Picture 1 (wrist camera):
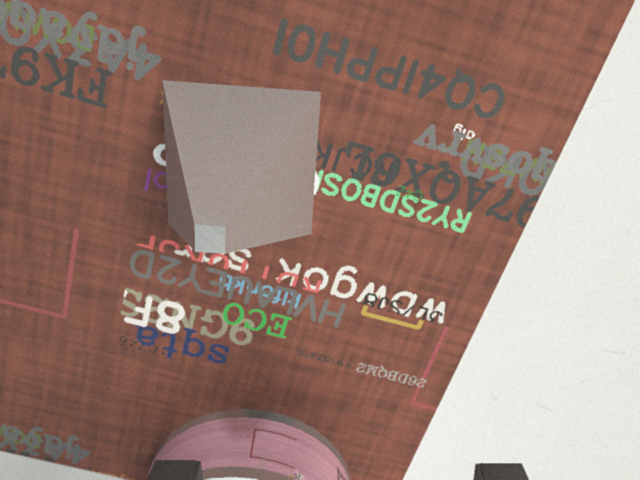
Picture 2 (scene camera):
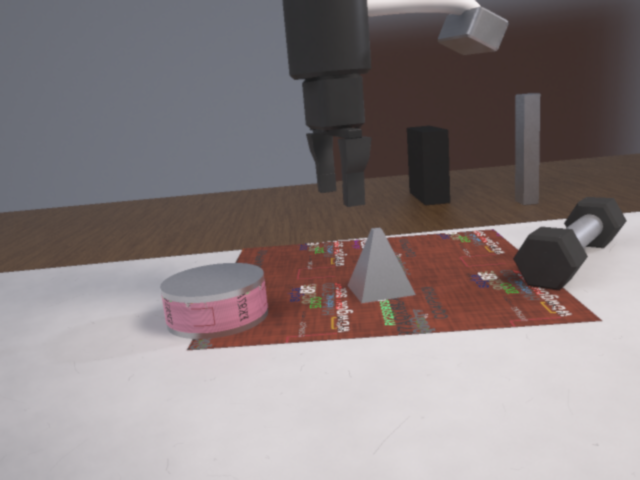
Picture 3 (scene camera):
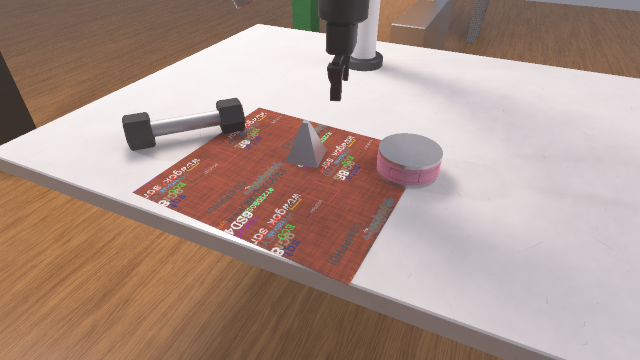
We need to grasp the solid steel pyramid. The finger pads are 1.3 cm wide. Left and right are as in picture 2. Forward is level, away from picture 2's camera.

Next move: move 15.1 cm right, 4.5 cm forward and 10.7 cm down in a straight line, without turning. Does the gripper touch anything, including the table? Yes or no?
Yes
